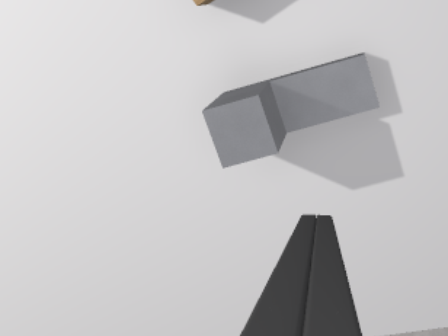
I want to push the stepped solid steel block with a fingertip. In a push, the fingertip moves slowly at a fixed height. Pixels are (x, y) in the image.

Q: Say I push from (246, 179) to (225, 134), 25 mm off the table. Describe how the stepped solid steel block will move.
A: It slides, and turns clockwise by about 20° (seen from above).
